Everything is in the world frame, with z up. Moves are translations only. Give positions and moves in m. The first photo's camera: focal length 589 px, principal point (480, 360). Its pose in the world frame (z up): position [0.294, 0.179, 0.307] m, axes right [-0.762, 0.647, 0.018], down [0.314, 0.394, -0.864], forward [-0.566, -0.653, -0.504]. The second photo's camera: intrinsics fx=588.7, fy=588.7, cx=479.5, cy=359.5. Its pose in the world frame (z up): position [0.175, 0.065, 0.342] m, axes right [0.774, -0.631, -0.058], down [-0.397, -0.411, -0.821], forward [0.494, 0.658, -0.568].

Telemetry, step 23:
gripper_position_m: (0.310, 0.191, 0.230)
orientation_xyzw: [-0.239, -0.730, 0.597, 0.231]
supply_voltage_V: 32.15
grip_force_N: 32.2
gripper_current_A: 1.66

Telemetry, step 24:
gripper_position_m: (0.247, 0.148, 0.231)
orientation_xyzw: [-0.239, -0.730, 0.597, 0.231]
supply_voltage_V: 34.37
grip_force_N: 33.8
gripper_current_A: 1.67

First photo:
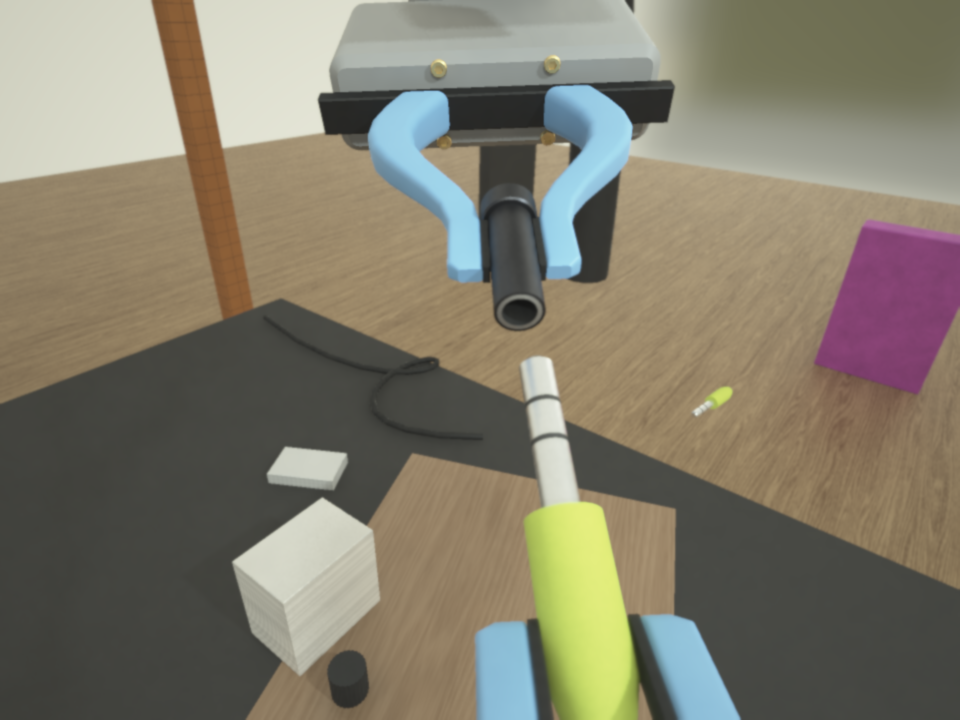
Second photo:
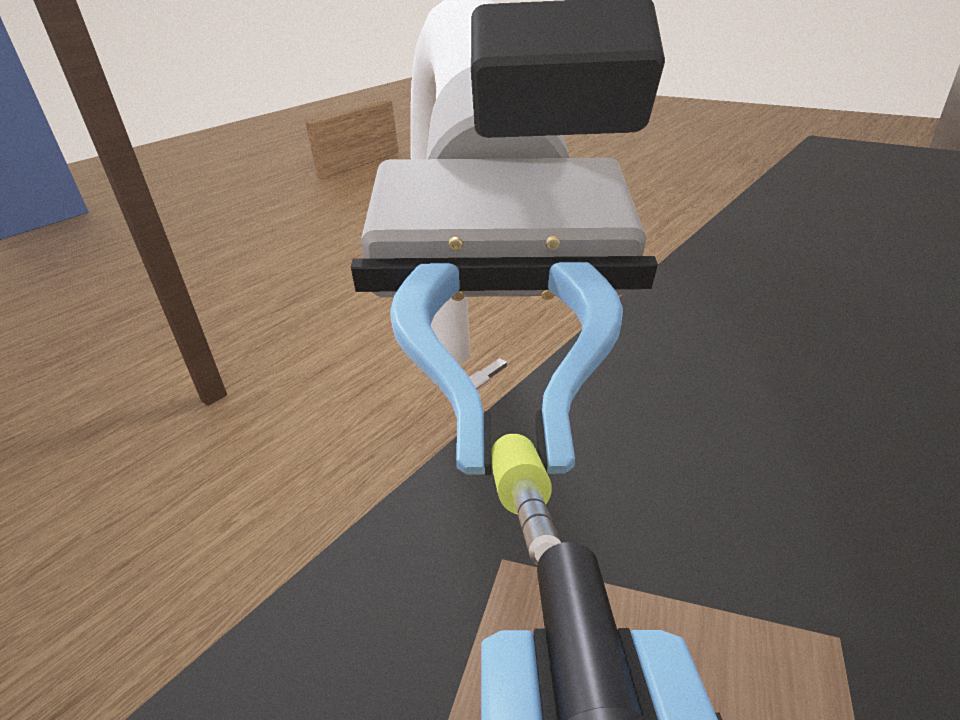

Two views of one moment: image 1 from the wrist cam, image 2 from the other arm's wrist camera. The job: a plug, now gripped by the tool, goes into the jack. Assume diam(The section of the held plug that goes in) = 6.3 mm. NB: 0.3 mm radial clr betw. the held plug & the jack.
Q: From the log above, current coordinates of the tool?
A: (0.247, 0.148, 0.231)
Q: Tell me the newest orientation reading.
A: [-0.239, -0.730, 0.597, 0.231]
